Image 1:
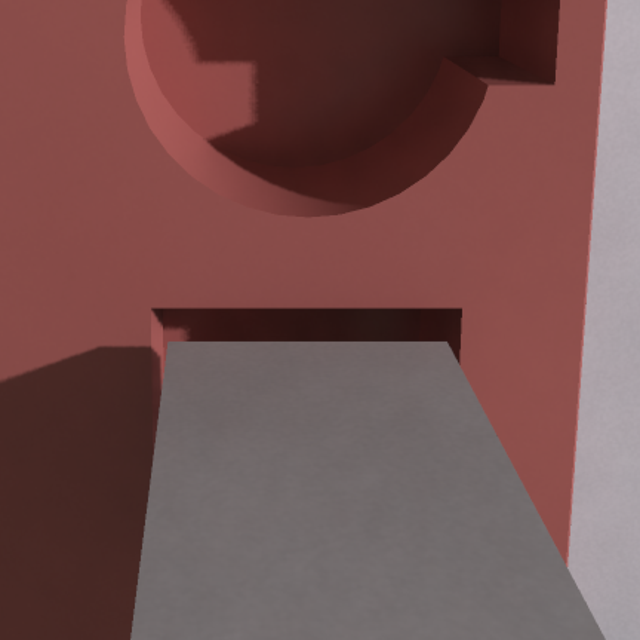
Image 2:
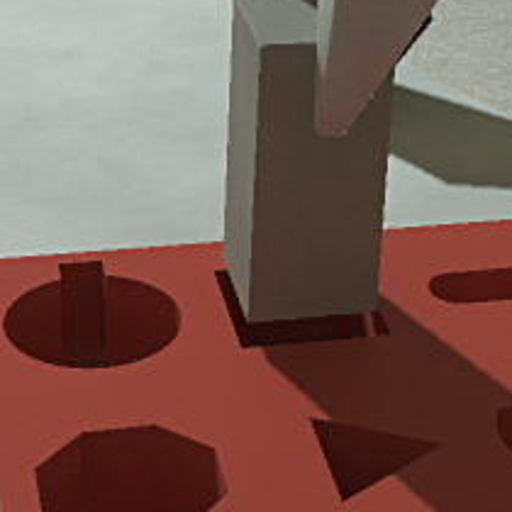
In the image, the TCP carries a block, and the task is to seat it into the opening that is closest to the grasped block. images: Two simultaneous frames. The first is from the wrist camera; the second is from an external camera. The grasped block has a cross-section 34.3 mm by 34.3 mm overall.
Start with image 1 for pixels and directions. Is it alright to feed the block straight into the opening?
Yes. It's lined up and straight, so slide it straight in.
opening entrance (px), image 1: [304, 451]
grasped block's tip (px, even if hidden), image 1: [304, 467]
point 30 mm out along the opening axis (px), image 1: [328, 605]
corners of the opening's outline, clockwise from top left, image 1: [150, 308], [462, 308], [449, 587], [154, 587]
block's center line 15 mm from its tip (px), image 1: [316, 539]
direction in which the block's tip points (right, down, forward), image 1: [0.00, -0.18, 0.98]
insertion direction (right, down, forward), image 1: [0.00, -0.18, 0.98]
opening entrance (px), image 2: [300, 301]
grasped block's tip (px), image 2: [298, 285]
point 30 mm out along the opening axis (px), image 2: [306, 203]
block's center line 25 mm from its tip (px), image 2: [302, 202]
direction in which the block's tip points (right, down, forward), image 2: [-0.09, 0.92, 0.38]
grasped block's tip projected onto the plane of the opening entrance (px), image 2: [297, 302]
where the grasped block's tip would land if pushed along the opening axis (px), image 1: [301, 444]
